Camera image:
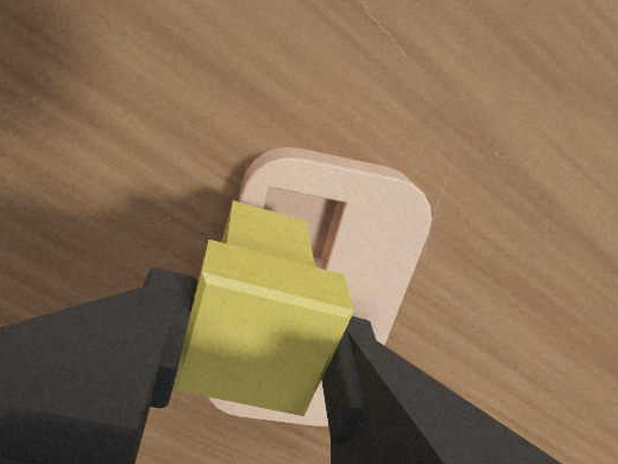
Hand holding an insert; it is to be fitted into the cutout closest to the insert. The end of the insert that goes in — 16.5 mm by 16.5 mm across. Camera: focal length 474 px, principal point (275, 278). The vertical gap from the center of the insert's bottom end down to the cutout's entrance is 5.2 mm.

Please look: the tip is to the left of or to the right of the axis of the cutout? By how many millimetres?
left, 9 mm

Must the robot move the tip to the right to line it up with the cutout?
yes

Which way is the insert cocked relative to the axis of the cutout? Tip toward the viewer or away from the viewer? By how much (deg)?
toward, 2°

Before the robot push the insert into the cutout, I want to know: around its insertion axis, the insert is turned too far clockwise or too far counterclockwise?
Too far clockwise

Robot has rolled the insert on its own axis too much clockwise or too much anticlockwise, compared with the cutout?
clockwise

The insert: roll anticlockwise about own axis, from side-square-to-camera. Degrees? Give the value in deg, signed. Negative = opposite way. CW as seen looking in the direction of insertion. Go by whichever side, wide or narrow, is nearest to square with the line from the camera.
-16

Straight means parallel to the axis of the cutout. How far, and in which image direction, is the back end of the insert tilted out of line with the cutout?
2° to the left

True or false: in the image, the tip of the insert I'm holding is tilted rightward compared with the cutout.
True
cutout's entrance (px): (297, 232)
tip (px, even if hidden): (259, 242)
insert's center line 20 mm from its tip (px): (258, 290)
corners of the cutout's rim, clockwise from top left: (267, 187), (345, 202), (325, 272), (252, 259)
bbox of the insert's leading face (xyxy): [217, 202, 303, 279]
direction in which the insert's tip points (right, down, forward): [-0.02, -0.51, 0.86]
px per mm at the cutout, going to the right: 4.3
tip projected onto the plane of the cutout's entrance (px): (258, 233)
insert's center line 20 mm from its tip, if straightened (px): (261, 285)
